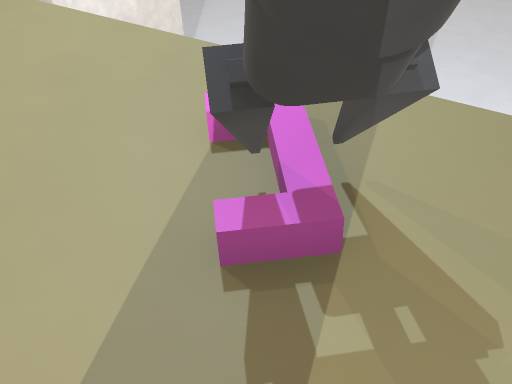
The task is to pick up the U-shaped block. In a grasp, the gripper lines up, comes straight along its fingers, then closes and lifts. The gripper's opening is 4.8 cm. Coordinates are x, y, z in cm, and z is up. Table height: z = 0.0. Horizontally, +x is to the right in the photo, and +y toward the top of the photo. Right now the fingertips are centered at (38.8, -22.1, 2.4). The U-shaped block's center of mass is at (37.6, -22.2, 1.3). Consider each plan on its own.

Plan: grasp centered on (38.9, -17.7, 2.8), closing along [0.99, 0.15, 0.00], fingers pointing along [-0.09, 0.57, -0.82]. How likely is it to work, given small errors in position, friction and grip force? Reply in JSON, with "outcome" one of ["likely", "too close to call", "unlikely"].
{"outcome": "too close to call"}

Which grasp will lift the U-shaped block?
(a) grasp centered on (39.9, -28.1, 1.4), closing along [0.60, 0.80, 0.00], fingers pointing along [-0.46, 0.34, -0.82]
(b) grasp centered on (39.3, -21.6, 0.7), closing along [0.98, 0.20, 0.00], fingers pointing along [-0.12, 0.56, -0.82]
(b)

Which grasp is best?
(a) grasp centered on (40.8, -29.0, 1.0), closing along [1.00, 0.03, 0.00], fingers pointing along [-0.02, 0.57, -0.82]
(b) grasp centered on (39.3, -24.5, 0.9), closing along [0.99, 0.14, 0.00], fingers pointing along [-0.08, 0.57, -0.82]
(b)
